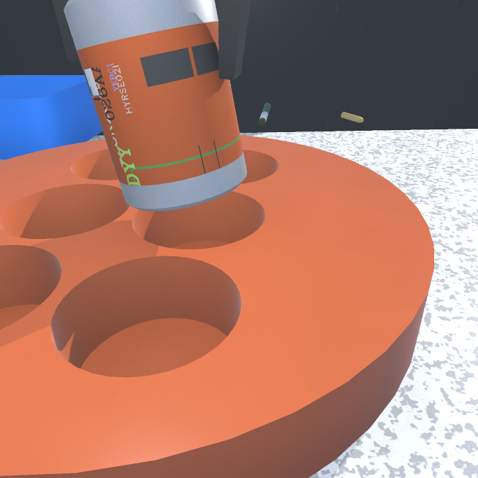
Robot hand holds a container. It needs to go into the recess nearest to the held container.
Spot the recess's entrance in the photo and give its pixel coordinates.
(199, 215)
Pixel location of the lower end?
(187, 187)
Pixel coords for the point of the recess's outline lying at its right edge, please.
(264, 209)
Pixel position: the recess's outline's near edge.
(202, 248)
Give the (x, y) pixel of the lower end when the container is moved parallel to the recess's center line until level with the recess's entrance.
(190, 222)
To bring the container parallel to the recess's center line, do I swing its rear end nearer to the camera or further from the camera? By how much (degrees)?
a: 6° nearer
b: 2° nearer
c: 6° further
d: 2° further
a
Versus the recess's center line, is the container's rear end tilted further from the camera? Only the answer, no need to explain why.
Yes
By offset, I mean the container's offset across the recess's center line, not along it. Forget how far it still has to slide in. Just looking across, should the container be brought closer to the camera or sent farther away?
farther away
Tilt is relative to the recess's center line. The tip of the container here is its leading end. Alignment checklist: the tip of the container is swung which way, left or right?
right
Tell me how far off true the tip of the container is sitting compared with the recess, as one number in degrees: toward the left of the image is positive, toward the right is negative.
-9°
